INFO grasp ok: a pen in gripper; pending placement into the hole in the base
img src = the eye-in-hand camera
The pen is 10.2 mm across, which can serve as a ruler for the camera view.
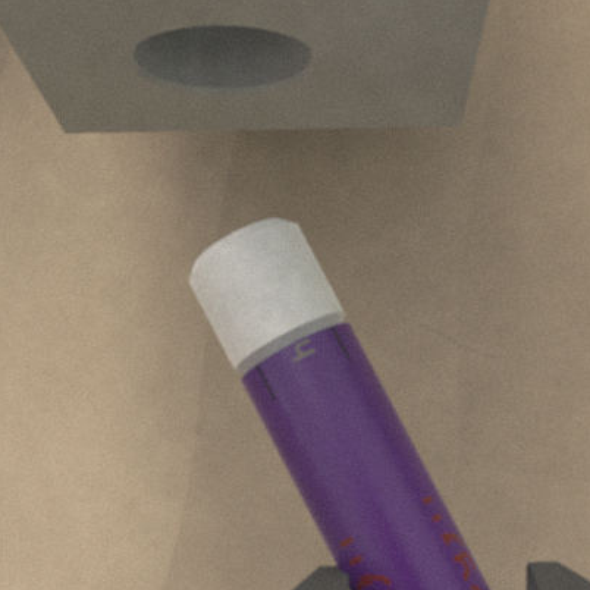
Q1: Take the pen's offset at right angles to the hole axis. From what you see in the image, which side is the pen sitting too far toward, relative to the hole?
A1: The right

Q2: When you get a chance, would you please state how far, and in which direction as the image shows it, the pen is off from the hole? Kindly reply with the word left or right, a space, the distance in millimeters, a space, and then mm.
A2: right 1 mm

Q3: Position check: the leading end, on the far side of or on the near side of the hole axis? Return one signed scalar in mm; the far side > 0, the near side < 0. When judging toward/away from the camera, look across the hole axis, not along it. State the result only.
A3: 0

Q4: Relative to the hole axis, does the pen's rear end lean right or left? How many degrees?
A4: Right, 26°

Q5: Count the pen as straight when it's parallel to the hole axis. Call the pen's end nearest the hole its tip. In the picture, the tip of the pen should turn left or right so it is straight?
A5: right
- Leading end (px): (238, 243)
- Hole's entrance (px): (223, 62)
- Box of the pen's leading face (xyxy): [194, 218, 282, 268]
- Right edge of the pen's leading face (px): (282, 222)
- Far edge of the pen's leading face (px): (239, 256)
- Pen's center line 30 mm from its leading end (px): (407, 565)
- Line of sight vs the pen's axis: 76°
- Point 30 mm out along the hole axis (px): (227, 416)
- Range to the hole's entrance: 12.8 cm
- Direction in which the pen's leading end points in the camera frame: [-0.46, -0.88, 0.08]

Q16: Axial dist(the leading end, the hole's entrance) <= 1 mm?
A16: No
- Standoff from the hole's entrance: 16 mm
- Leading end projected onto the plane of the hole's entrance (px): (236, 61)
